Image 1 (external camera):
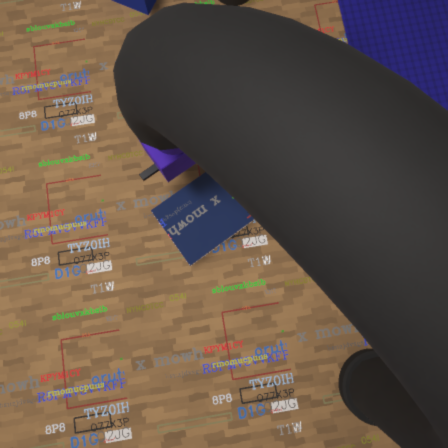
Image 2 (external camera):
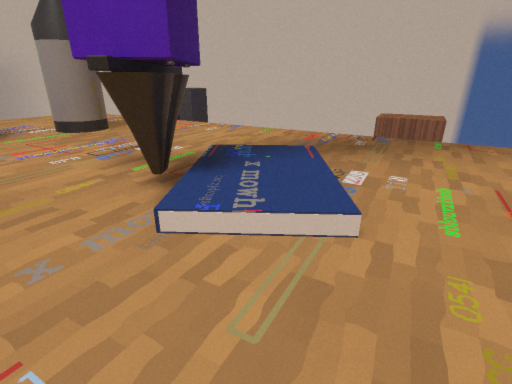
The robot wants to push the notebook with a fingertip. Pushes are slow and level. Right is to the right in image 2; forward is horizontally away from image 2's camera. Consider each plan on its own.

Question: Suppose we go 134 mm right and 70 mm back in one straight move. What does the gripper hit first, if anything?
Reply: The notebook

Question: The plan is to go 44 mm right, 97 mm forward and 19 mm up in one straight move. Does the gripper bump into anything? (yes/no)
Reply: no

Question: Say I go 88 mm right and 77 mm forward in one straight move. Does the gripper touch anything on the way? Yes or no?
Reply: Yes

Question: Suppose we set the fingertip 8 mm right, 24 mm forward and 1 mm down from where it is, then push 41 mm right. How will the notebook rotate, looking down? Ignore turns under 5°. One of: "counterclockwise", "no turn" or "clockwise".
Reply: clockwise

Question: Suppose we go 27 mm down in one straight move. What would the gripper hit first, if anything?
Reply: The table

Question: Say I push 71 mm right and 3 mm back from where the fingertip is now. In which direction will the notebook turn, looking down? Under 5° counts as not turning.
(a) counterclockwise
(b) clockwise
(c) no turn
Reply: c
